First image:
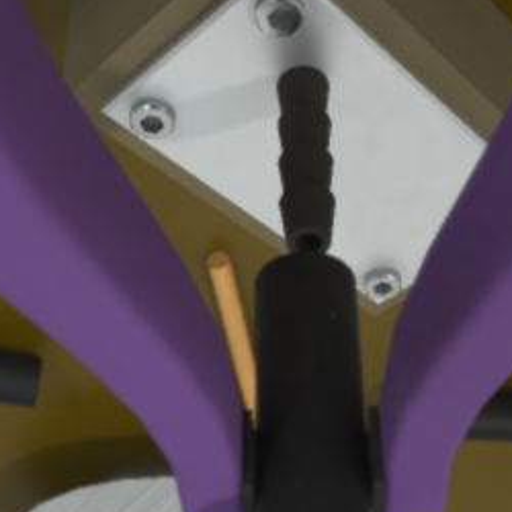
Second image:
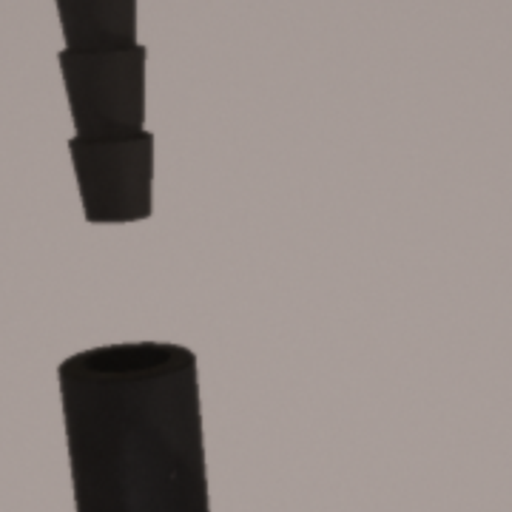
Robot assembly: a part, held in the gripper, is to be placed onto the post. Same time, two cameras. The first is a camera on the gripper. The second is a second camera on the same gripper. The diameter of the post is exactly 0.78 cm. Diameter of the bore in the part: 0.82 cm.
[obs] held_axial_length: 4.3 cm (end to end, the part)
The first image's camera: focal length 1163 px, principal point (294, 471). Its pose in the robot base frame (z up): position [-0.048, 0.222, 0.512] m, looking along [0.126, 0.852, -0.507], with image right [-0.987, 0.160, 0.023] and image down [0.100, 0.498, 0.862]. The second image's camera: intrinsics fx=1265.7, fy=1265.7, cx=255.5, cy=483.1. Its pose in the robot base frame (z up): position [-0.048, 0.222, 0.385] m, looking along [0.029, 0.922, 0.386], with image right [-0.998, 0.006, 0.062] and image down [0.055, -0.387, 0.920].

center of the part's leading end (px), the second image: (126, 359)
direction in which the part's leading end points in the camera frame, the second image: [-0.07, -0.93, -0.36]
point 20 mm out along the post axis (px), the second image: (140, 420)
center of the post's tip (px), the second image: (119, 216)
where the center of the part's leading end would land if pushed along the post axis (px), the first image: (302, 212)
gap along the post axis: 11.9 mm
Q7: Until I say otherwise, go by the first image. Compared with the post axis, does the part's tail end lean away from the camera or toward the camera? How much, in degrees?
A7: toward, 1°
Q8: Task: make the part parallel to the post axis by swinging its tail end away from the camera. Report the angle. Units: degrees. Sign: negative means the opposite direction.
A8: 1
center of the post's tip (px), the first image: (308, 243)
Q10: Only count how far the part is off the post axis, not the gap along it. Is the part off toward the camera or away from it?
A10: toward
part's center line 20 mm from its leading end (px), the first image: (310, 417)
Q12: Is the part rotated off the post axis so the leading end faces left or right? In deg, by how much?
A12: 0°
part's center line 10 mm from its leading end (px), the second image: (137, 461)
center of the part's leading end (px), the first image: (305, 284)
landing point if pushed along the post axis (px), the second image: (112, 229)
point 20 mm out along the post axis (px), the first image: (313, 365)
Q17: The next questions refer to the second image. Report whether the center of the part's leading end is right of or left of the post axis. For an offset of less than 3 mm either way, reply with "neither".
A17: neither
